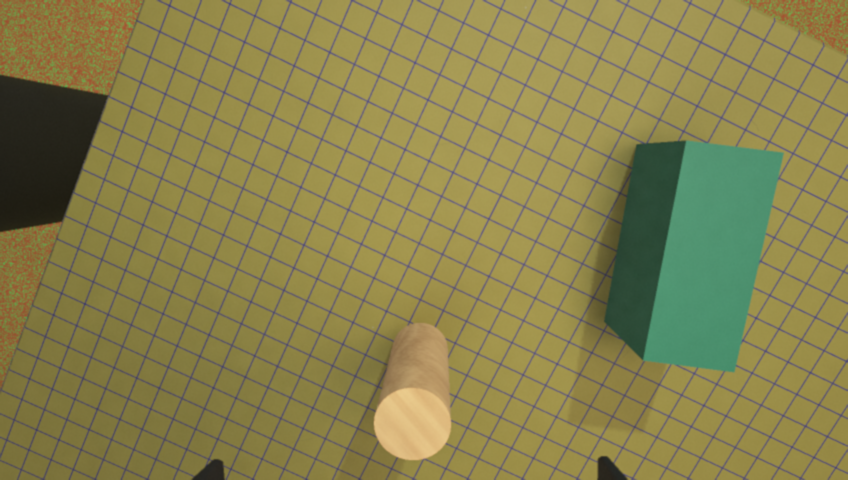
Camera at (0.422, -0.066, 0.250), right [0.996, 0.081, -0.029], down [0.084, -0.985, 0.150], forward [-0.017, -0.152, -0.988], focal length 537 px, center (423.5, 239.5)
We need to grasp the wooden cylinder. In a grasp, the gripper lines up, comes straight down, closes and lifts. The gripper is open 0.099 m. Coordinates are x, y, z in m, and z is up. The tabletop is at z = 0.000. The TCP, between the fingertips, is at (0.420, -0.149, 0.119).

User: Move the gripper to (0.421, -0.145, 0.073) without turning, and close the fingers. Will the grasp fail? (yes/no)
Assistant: yes

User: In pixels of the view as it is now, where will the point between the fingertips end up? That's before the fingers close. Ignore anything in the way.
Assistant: (419, 385)

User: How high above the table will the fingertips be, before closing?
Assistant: 0.073 m

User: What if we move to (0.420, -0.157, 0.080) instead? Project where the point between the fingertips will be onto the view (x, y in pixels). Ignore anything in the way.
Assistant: (413, 428)

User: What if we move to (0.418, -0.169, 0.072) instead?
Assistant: (406, 448)

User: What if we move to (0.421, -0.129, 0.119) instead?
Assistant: (414, 400)

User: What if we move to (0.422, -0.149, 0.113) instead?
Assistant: (413, 460)
